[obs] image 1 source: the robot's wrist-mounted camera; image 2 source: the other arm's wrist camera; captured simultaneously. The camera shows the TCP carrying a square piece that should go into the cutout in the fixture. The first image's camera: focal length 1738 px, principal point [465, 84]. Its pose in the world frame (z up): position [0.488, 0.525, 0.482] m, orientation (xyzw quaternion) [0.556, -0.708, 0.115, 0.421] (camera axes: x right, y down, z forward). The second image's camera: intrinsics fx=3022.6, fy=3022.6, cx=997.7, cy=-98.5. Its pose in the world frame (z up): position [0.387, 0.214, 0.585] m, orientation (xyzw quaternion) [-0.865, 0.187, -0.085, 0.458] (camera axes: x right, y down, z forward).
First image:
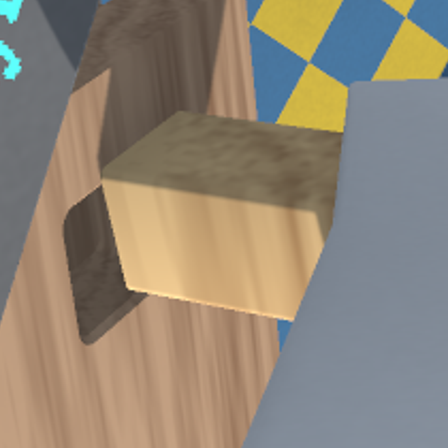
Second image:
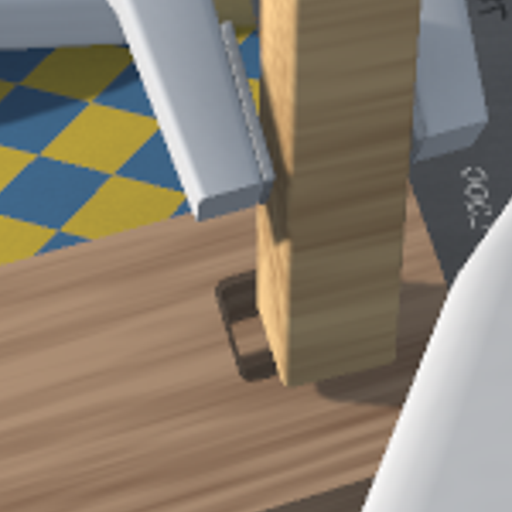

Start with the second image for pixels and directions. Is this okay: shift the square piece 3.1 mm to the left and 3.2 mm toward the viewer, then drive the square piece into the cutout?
Not yet. That move goes the wrong way. Tilt the square piece's back end 6° to the left, pivoting on its tip. Shift the square piece 3.1 mm to the left and 3.2 mm away from the viewer. Then push it straight in.

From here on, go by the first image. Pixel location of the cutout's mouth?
[121, 244]

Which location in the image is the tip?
[151, 198]

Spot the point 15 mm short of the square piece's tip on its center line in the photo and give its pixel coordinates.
[300, 222]

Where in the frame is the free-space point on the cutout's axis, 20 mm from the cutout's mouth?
[327, 302]

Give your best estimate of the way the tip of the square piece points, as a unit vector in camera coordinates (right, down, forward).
[-0.88, -0.10, 0.46]

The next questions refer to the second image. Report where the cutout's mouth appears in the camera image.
[291, 315]

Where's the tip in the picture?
[325, 332]

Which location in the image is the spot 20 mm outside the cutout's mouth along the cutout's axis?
[274, 205]

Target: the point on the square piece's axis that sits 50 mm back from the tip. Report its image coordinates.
[339, 20]

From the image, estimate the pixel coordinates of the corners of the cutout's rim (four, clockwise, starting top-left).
[218, 284], [334, 251], [366, 345], [247, 380]

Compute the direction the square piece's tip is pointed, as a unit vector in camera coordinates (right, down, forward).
[-0.18, 0.67, 0.72]

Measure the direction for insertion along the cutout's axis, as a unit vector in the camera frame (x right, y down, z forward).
[-0.09, 0.64, 0.76]

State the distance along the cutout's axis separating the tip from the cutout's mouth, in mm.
0.7 mm

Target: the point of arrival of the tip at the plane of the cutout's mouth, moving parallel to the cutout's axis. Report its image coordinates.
[326, 336]

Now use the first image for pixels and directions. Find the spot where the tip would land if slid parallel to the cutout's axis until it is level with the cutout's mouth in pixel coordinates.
[144, 196]

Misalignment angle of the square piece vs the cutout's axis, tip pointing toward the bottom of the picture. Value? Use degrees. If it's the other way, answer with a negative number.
4

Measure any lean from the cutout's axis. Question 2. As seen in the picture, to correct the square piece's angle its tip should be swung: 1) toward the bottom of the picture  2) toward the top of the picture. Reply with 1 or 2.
2
